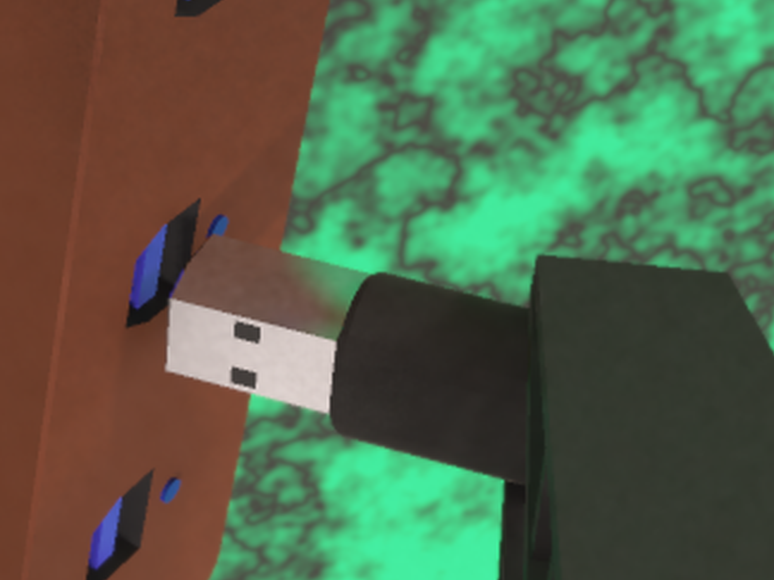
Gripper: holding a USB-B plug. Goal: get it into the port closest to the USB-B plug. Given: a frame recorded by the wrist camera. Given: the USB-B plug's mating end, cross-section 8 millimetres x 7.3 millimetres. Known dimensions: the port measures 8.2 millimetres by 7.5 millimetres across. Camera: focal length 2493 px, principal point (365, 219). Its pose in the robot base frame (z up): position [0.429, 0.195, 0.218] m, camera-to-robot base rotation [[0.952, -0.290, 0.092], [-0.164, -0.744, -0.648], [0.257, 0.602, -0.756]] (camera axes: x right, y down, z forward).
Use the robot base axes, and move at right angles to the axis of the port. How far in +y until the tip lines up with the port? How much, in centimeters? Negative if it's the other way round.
0.18
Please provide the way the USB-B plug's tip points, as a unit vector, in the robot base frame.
[-0.81, 0.17, -0.56]
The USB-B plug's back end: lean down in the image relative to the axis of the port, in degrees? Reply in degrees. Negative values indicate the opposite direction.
-12
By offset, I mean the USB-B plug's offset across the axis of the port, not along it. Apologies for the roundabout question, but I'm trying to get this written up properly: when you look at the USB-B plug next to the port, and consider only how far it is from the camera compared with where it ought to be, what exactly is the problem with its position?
It's too far from the camera
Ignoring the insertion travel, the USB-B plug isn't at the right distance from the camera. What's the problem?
It's too far from the camera.
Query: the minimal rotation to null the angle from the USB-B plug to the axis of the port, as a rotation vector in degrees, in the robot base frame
[1, -12, -5]
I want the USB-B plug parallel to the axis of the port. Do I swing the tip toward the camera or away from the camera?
away
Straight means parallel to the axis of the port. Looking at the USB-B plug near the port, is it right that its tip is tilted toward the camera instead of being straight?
Yes
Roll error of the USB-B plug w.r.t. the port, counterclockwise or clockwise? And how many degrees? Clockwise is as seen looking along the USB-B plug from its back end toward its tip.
clockwise, 4 deg
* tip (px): (185, 308)
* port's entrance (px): (162, 269)
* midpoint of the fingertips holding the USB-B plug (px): (612, 377)
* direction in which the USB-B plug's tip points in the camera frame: [-0.94, -0.23, 0.24]
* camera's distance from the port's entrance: 16.8 cm
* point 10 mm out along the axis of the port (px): (287, 334)
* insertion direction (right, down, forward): [-0.85, -0.42, 0.32]
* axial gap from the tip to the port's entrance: 0.23 cm
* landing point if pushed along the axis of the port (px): (157, 293)
